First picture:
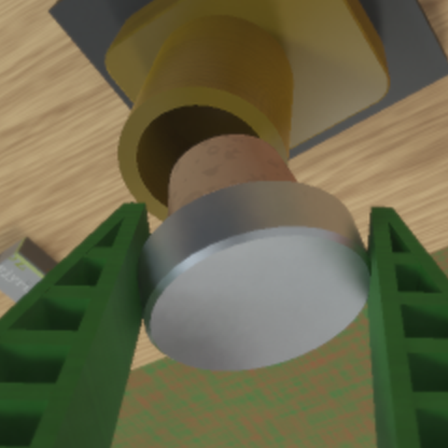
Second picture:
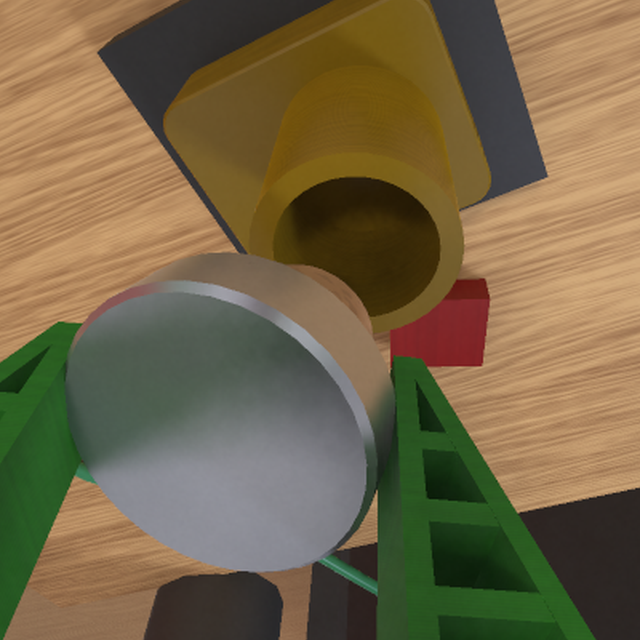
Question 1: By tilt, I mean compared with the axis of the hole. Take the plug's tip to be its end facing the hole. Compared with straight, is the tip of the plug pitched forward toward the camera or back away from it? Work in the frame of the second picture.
The tip is pitched back away from the camera.
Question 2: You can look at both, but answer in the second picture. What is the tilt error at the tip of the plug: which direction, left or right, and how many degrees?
Right, 16°
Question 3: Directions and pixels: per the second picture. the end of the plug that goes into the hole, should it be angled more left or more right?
left
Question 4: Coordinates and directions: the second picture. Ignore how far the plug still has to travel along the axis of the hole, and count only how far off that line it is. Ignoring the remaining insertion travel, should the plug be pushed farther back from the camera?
No.
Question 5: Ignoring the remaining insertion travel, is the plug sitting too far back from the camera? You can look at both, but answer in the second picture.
Yes.
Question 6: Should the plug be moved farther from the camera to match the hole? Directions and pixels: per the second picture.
No
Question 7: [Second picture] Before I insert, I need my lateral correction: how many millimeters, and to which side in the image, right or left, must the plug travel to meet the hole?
8 mm, right
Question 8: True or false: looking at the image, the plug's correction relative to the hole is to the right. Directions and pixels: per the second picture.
True
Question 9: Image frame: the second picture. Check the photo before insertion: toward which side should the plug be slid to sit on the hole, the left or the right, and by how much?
The right, 8 mm
